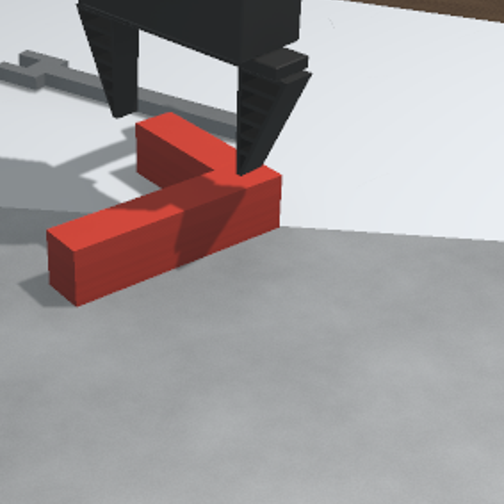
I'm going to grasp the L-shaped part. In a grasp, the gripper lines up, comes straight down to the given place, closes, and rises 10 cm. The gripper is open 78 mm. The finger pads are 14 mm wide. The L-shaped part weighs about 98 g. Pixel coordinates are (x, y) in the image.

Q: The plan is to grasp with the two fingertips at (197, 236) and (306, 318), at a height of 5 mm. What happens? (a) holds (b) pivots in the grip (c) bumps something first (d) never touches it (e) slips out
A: c
